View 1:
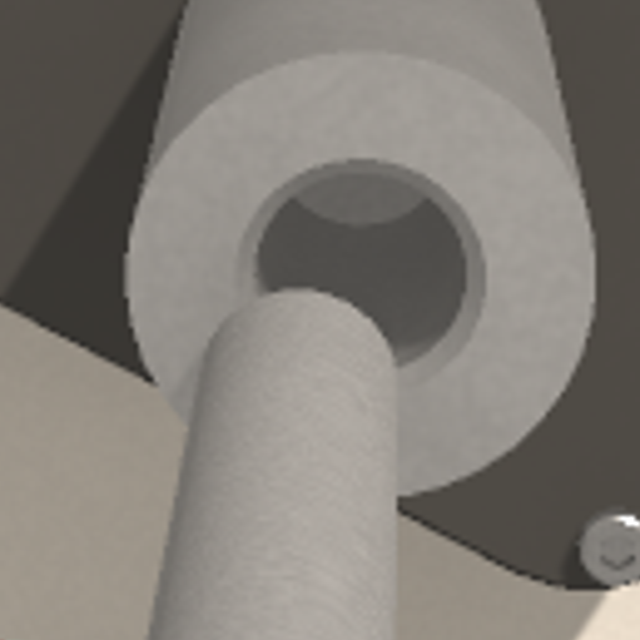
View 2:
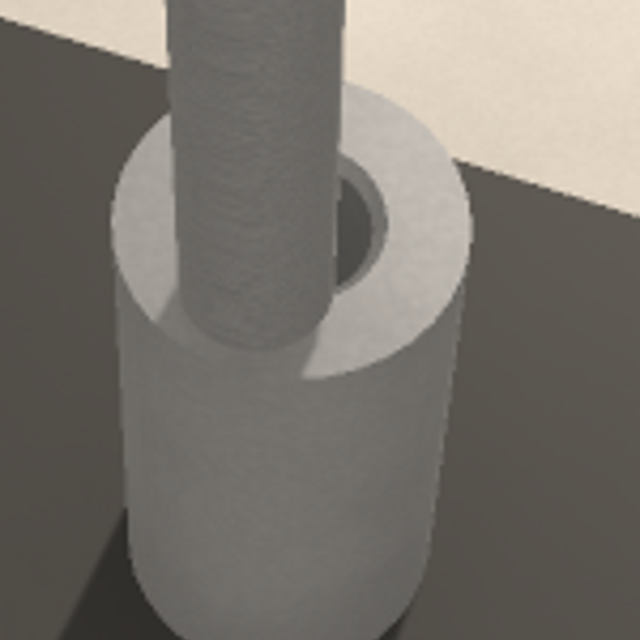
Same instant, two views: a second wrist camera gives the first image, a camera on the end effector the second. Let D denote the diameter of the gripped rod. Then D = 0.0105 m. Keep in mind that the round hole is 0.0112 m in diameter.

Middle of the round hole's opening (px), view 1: [360, 280]
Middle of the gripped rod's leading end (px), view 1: [298, 385]
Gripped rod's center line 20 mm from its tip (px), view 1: [284, 518]
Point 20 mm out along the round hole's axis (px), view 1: [359, 406]
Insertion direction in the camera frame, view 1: [0.06, -0.30, 0.95]
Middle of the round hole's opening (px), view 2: [291, 220]
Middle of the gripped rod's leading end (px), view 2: [256, 283]
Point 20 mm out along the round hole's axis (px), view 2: [298, 49]
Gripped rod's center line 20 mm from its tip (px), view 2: [255, 110]
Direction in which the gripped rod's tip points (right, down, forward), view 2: [0.01, 0.59, 0.80]
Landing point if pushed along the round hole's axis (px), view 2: [256, 293]
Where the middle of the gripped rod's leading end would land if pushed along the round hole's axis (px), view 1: [298, 377]

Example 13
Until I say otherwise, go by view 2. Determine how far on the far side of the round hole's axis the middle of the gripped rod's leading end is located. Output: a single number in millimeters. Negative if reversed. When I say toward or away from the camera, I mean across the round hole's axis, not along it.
-5.9

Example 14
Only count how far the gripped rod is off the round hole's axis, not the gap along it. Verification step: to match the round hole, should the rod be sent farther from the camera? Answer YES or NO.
YES

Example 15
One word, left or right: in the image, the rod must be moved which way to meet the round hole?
right

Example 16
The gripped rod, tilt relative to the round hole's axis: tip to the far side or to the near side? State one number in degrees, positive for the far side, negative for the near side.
-1

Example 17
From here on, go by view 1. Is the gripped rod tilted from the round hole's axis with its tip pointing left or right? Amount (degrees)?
1° right

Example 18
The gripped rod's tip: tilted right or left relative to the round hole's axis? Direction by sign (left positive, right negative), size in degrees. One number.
-1
